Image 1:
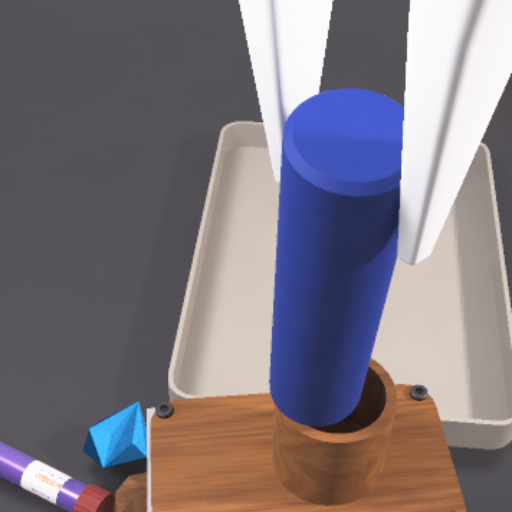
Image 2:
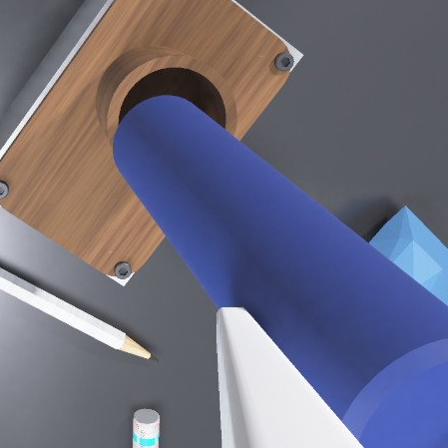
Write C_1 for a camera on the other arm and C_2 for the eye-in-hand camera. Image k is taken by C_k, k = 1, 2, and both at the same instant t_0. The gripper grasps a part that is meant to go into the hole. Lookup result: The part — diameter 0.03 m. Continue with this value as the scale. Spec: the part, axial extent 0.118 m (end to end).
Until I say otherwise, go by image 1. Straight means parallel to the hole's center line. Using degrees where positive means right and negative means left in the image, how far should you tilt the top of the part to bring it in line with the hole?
-1.7°

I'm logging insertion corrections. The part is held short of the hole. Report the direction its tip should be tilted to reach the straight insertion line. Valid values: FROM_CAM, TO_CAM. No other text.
TO_CAM

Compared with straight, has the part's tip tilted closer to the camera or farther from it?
Farther from the camera.

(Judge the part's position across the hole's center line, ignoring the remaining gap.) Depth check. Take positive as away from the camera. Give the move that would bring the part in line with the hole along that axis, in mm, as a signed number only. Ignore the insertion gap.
+0.9

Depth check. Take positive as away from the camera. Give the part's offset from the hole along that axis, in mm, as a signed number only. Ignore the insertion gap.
-0.9
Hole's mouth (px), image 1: (335, 392)
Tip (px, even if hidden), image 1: (315, 386)
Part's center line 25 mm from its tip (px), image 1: (320, 349)
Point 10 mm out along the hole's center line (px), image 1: (338, 373)
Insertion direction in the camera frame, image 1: [-0.03, 0.67, 0.74]
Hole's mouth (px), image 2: (172, 121)
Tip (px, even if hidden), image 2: (158, 141)
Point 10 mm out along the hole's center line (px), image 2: (179, 128)
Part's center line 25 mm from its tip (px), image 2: (190, 174)
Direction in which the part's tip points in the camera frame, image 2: [-0.24, -0.37, 0.90]
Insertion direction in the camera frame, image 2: [-0.08, -0.24, 0.97]
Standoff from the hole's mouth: 2.9 mm
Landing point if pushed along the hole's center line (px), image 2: (156, 138)
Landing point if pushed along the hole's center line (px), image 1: (314, 392)

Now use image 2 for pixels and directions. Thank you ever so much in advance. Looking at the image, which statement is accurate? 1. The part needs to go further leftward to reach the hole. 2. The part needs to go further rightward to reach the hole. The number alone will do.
2

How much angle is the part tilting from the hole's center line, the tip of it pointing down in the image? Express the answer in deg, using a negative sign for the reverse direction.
-8.2
